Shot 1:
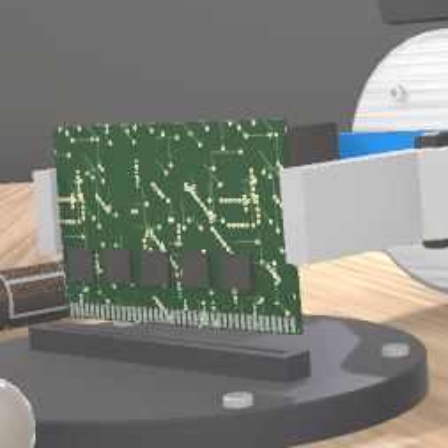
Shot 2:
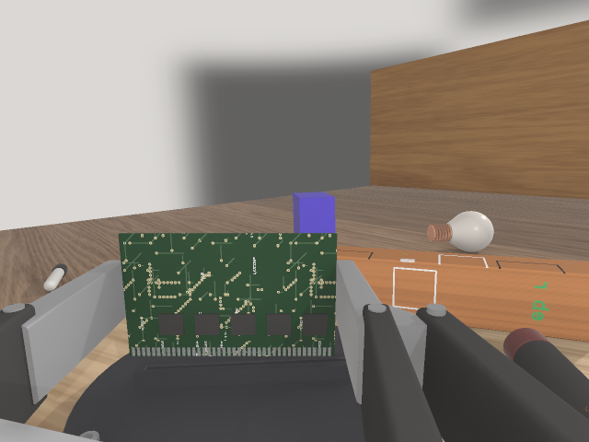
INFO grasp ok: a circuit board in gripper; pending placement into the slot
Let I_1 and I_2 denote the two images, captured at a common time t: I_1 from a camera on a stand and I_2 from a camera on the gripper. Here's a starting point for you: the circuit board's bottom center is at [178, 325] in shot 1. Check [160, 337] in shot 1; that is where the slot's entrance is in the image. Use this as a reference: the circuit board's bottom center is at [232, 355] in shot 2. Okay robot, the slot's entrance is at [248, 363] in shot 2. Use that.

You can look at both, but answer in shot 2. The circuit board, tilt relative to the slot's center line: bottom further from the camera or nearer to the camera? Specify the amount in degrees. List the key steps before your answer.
Bottom at [232, 355]
50 mm back along its center line: [228, 234]
If it were straight, that would be at [224, 234]
The difference has a component of 0.4 px nearer to the camera
At about 0.55 px/mm, that's 0.4 / 0.55 = 0.7 mm
Its tail end leans asin(0.7 / 50) = 1° that way, so its bottom points further from the camera
Final answer: Further, 1°
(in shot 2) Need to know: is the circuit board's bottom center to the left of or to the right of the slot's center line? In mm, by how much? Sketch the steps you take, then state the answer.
Bottom at [232, 355], slot at [248, 363]
Gap along the axis ≈ 3.7 mm
Pushed straight in, it lands at [233, 364]
Its miss has a component of 15.6 px to the left
Scale that way ≈ 2.52 px/mm
Offset = 15.6 / 2.52 = 6.2 mm
Final answer: Left, 6.2 mm
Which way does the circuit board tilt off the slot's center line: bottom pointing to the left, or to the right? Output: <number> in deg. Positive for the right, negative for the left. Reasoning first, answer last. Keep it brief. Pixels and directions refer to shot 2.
Bottom at [232, 355]
50 mm back along its center line: [228, 234]
If it were straight, that would be at [224, 234]
The difference has a component of 3.6 px to the right
At about 2.7 px/mm, that's 3.6 / 2.7 = 1.3 mm
Its tail end leans asin(1.3 / 50) = 1° that way, so its bottom points to the left
Final answer: -1
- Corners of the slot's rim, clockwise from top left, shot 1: [51, 326], [56, 324], [283, 351], [277, 352]
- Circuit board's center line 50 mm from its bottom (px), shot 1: [162, 124]
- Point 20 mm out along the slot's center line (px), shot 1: [155, 258]
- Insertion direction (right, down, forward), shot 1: [0.07, 1.00, 0.02]
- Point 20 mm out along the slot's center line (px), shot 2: [245, 316]
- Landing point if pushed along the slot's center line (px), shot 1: [179, 339]
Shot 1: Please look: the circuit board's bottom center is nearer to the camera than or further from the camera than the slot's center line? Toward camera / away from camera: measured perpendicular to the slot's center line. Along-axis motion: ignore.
Nearer
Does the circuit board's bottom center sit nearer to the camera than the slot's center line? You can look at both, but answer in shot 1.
Yes
